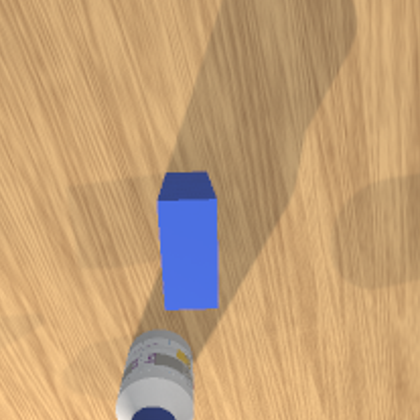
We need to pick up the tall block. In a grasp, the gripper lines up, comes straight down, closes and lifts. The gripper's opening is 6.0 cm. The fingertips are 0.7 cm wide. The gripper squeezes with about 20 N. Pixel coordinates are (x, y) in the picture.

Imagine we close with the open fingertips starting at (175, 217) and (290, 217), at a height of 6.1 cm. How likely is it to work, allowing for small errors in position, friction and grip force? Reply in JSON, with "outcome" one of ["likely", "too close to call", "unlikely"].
{"outcome": "unlikely"}
